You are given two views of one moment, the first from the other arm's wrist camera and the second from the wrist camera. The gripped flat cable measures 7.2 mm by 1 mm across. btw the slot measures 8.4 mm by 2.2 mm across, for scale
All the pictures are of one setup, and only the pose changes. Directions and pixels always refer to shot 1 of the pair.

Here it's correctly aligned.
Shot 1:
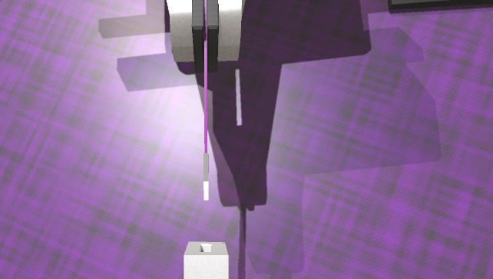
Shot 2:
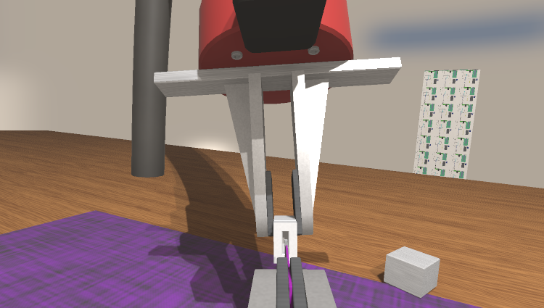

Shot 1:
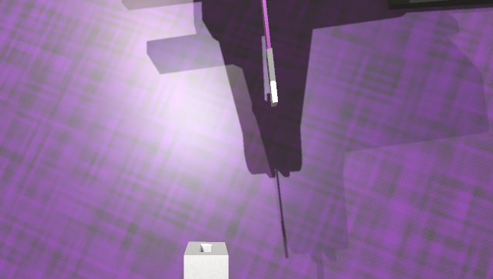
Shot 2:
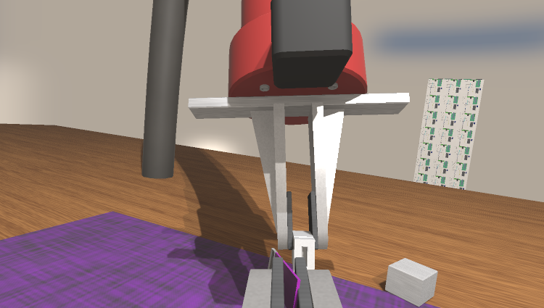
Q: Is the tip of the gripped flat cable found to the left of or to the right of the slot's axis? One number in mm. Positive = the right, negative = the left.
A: 14
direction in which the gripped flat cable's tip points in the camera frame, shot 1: [0.13, 0.99, 0.10]

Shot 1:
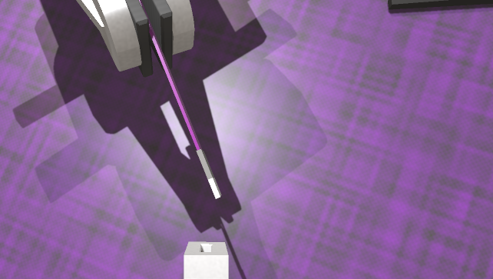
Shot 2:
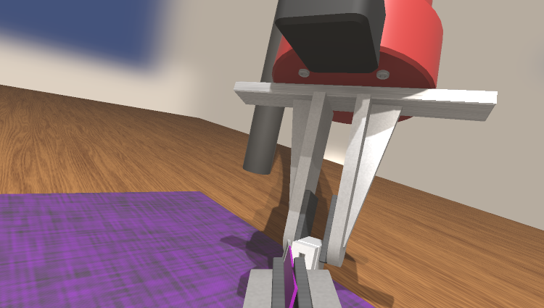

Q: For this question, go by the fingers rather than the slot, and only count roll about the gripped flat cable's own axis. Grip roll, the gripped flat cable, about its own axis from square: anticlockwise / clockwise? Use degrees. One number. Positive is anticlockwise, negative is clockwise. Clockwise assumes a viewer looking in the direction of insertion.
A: -17

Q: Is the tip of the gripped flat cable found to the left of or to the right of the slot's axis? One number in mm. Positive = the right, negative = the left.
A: 3
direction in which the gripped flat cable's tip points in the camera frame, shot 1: [0.38, 0.93, -0.01]

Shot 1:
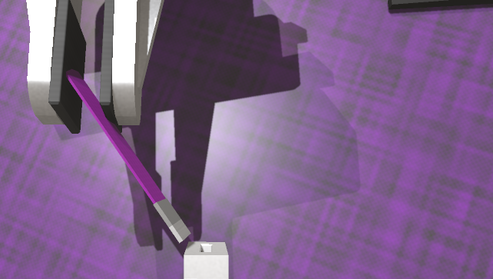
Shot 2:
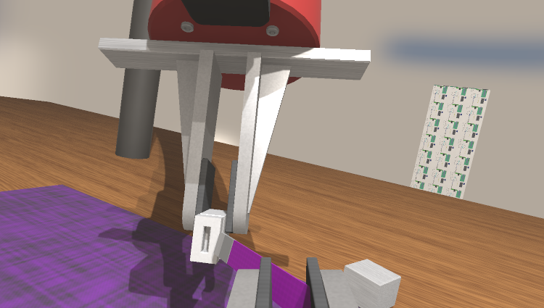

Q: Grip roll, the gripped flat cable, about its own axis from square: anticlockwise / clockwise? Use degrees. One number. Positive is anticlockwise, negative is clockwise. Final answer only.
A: -21

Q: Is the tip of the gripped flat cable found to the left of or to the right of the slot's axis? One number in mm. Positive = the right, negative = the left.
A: -5
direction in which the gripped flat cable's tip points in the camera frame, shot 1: [0.57, 0.82, -0.06]

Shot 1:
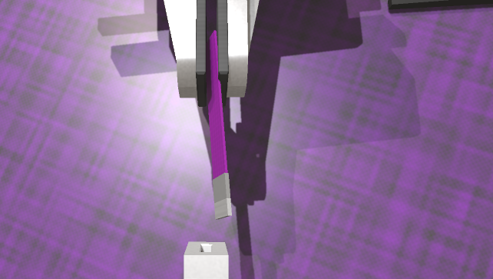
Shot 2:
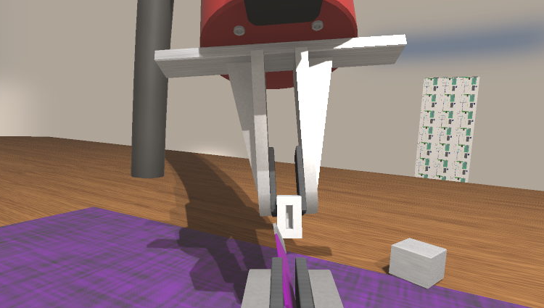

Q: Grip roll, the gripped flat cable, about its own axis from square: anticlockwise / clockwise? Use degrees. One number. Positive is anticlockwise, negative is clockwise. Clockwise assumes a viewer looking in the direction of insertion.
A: 23

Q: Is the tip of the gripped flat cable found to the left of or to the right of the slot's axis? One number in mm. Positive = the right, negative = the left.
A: 4
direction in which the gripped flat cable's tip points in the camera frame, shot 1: [0.06, 0.98, -0.21]

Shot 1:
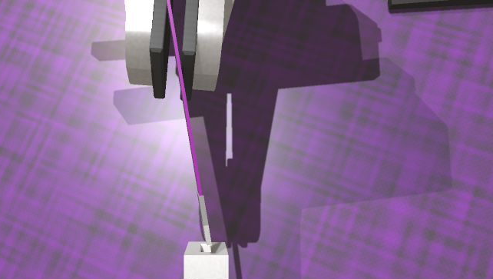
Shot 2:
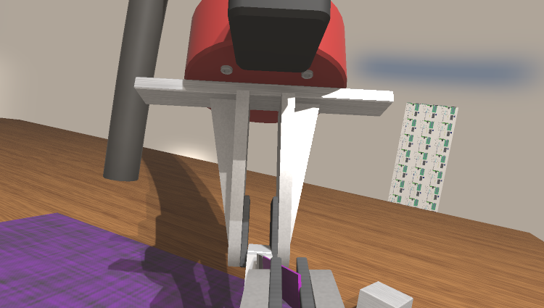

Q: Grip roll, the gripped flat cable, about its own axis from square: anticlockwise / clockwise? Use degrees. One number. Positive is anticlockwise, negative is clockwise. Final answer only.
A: 0

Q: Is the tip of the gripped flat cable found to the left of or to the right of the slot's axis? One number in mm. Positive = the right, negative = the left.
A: 0
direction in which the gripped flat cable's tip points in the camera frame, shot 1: [0.17, 0.98, 0.11]
